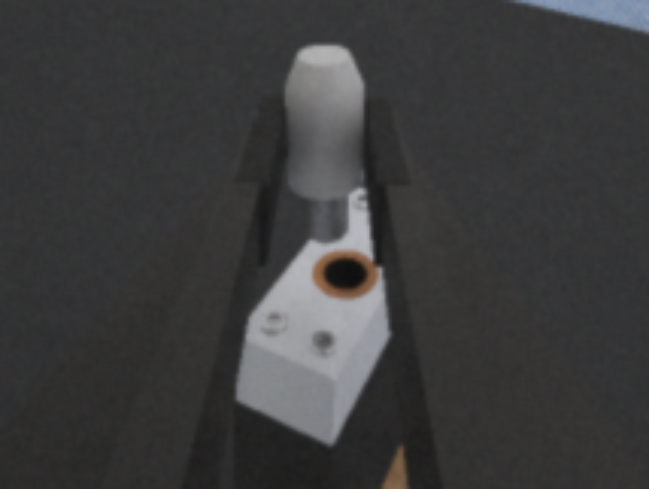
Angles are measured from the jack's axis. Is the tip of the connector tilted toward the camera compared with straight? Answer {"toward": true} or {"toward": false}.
{"toward": true}
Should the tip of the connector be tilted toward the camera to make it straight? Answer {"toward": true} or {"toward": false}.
{"toward": false}
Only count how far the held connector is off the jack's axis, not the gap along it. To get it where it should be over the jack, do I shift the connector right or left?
right
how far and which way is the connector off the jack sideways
4.6 mm left
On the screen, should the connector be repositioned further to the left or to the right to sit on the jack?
It should be repositioned further to the right.
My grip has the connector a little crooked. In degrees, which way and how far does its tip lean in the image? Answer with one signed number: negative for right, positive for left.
-3°
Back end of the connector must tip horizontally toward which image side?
Right
